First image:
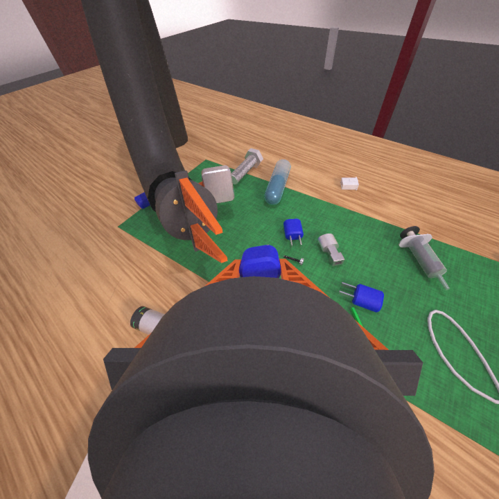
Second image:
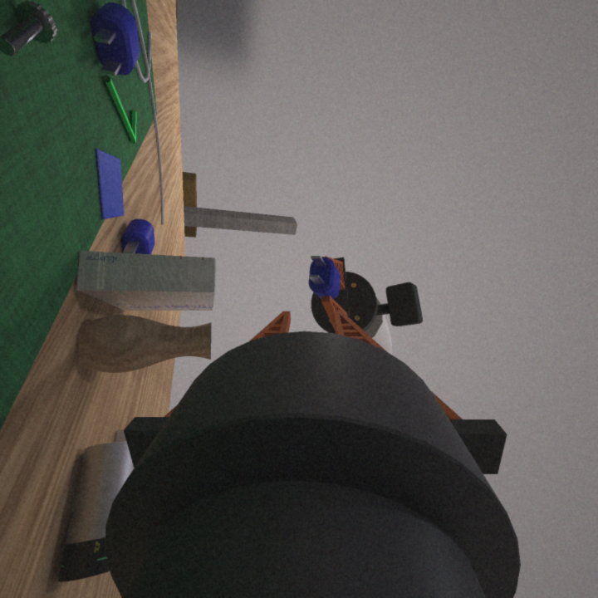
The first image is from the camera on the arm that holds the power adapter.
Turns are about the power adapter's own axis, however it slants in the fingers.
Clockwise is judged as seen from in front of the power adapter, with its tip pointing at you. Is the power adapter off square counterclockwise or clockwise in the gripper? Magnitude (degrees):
Clockwise, 9°

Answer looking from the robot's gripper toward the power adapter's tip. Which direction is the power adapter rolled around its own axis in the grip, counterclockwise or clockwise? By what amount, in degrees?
Counterclockwise, 9°

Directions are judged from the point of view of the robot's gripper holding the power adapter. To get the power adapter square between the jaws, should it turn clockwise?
Yes
